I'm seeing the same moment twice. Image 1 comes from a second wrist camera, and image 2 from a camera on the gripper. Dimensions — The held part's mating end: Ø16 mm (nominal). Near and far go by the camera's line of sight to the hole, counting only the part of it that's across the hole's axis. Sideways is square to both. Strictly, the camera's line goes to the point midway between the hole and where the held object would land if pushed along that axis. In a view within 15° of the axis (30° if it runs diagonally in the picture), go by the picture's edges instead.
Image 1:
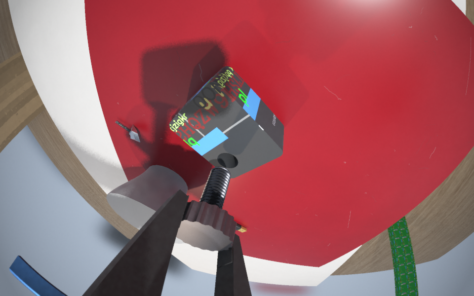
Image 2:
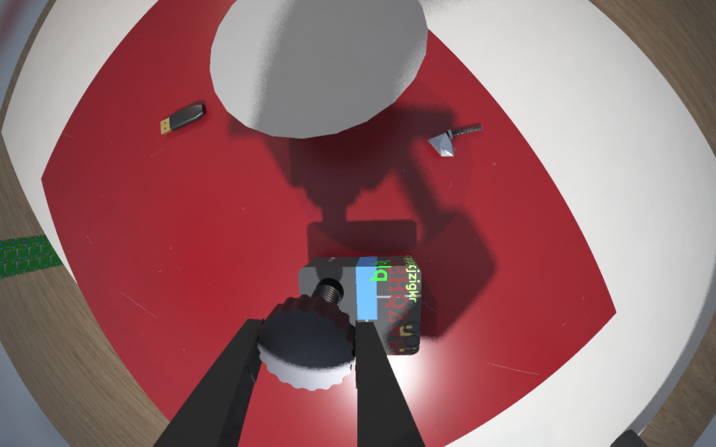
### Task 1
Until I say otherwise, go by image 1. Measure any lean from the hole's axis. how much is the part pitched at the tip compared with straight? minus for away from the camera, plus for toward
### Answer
-5°
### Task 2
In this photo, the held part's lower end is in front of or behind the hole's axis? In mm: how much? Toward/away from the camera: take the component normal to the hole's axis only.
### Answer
0 mm
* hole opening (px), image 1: (227, 160)
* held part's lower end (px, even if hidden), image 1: (220, 173)
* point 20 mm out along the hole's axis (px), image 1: (220, 179)
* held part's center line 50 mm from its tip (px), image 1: (202, 231)
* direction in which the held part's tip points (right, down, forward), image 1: [0.17, -0.60, 0.78]
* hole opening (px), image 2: (329, 291)
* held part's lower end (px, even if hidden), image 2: (326, 297)
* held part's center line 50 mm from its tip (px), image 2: (306, 347)
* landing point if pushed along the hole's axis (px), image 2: (331, 290)
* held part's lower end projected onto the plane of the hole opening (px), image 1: (225, 160)
